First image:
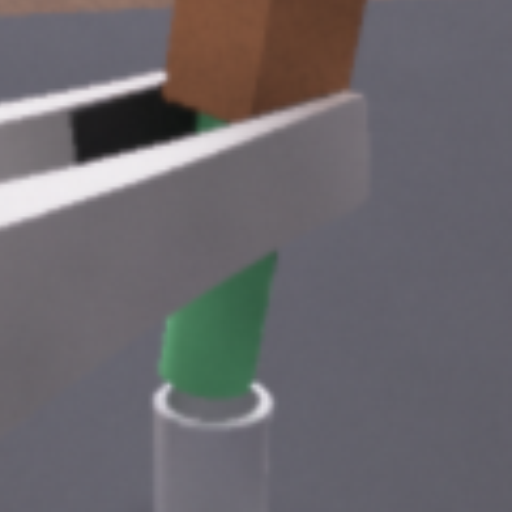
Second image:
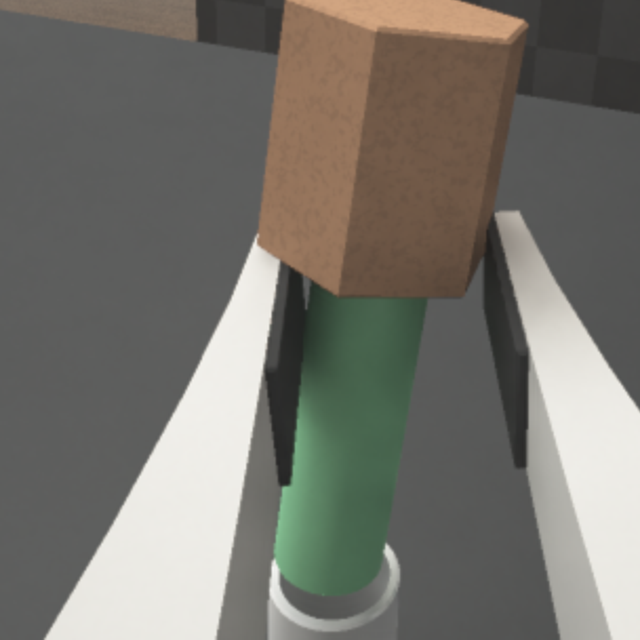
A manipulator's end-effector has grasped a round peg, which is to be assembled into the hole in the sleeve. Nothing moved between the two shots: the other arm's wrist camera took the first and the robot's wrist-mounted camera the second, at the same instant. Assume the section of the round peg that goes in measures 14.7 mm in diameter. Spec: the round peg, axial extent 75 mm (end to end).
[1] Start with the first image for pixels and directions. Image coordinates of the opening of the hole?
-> (213, 399)
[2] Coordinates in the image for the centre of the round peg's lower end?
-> (206, 375)
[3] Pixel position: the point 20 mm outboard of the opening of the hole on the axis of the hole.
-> (216, 281)
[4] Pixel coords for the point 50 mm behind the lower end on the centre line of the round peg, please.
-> (259, 65)
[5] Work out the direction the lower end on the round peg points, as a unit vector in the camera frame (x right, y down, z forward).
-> [-0.18, 0.87, 0.45]
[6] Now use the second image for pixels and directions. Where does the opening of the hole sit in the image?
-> (334, 572)
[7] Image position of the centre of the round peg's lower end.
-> (328, 553)
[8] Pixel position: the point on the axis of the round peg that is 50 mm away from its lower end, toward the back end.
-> (381, 213)
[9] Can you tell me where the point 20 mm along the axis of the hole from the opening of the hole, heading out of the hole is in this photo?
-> (337, 454)
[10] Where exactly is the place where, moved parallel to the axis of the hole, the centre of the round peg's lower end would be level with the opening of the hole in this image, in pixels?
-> (328, 576)
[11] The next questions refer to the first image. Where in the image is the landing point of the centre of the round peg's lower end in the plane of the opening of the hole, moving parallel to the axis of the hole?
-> (206, 398)
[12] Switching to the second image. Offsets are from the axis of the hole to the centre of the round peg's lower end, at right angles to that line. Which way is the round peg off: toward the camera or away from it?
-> Toward the camera, 1 mm.
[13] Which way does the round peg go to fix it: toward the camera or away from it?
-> Away from the camera, 1 mm.
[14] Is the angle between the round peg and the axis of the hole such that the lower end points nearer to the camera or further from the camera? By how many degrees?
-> Nearer, 4.1°
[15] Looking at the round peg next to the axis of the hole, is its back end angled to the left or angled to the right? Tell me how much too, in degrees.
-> Right, 6.3°
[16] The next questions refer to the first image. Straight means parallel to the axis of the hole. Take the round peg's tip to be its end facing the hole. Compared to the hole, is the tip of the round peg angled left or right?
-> Left.
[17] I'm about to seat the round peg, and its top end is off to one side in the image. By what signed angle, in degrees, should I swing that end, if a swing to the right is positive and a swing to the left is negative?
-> -7.4°
